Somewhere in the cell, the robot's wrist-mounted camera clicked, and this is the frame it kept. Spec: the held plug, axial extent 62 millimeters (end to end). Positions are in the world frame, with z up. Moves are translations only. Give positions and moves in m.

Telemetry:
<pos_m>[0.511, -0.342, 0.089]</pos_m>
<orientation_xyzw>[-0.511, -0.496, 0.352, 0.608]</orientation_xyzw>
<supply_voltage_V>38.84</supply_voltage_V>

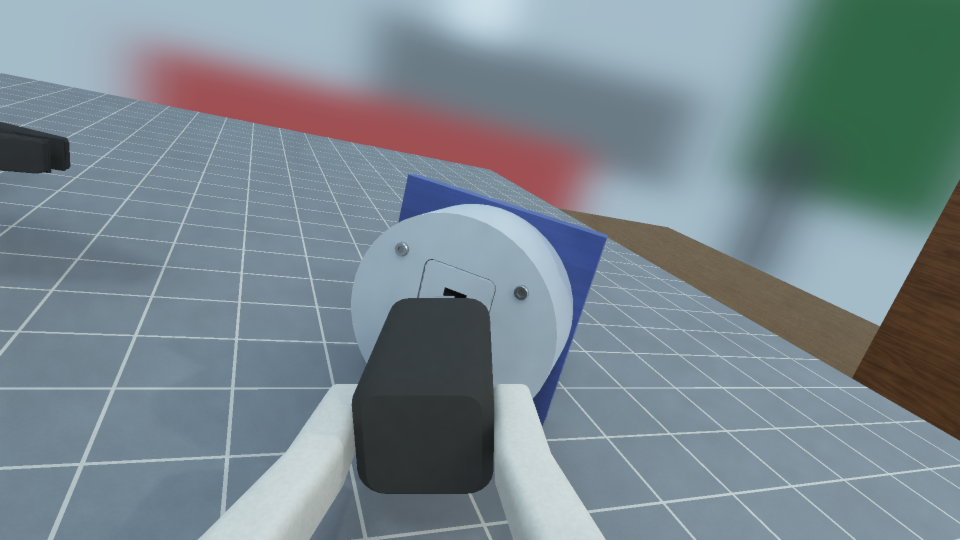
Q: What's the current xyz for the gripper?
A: [0.511, -0.342, 0.089]
